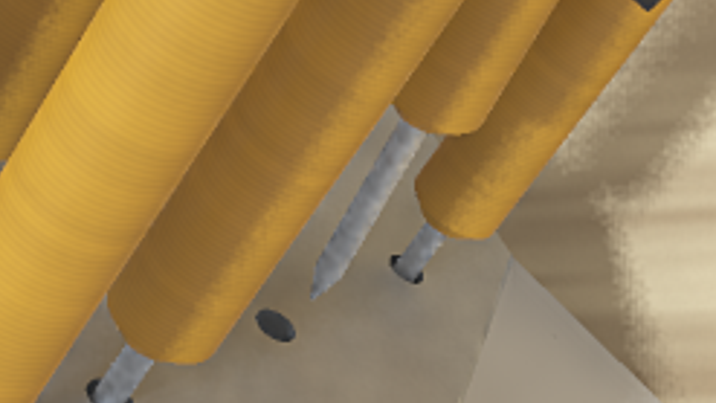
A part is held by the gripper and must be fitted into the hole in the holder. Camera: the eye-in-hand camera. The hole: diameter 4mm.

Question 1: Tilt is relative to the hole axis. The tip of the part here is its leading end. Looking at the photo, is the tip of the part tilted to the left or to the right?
To the right.

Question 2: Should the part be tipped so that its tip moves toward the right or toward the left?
Its tip should move toward the left.

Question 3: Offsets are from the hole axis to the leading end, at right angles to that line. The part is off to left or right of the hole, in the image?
Right

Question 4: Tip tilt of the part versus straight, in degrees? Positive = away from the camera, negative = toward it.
+8°

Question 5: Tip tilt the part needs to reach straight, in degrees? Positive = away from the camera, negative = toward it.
-8°
